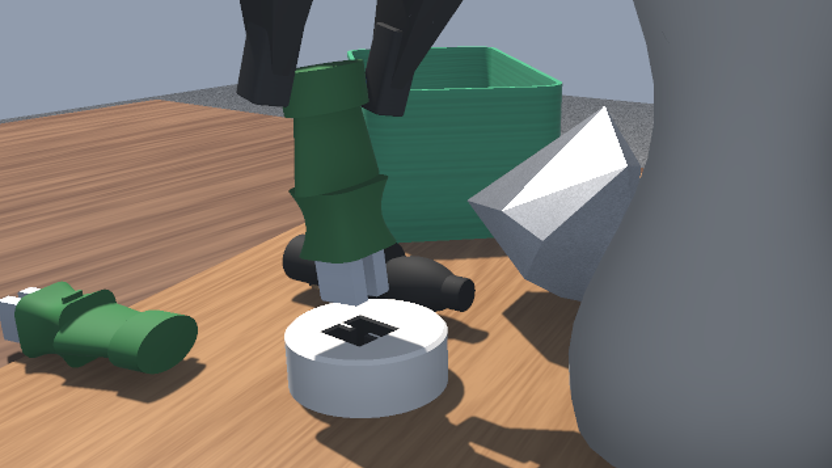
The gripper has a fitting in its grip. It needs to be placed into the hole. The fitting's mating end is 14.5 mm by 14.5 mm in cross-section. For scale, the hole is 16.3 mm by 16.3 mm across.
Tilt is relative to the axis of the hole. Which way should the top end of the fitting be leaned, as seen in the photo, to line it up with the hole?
Right

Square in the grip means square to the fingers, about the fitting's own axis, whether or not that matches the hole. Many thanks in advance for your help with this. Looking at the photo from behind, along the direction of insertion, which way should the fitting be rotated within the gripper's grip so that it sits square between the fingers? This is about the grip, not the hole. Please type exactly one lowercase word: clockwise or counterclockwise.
clockwise

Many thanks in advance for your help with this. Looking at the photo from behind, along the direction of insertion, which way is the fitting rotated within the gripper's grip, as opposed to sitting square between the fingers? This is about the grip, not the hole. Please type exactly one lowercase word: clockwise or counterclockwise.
counterclockwise

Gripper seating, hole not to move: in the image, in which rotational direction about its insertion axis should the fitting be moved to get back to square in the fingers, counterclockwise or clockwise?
Clockwise

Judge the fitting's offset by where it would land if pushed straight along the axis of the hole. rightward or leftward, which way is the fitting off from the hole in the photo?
leftward

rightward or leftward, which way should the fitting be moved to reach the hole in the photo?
rightward

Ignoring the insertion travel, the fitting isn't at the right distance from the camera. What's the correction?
Move it farther from the camera.

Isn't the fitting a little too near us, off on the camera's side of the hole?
Yes

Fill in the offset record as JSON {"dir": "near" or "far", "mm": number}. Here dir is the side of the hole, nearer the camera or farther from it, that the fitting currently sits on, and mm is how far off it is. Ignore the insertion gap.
{"dir": "near", "mm": 5.0}

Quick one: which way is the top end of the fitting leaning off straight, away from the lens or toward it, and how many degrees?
Away from the lens, 2°

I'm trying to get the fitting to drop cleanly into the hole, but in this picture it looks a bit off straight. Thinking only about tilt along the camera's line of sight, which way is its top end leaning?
Away from the camera
